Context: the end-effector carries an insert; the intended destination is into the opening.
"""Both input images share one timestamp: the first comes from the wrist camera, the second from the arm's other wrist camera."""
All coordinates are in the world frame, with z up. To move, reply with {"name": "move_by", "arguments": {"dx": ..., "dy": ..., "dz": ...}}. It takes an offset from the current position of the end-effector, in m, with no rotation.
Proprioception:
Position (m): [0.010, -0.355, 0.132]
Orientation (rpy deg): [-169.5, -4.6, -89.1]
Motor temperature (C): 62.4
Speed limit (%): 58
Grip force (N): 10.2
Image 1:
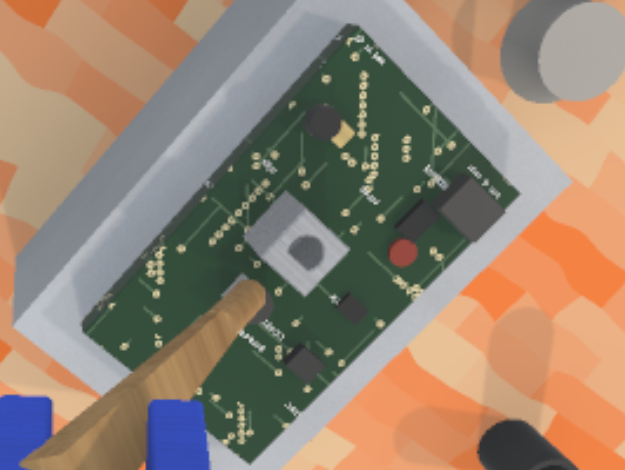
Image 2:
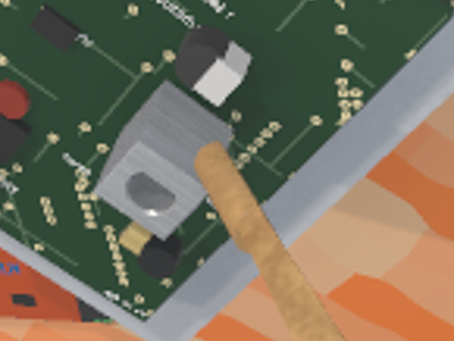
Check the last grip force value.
10.2 N
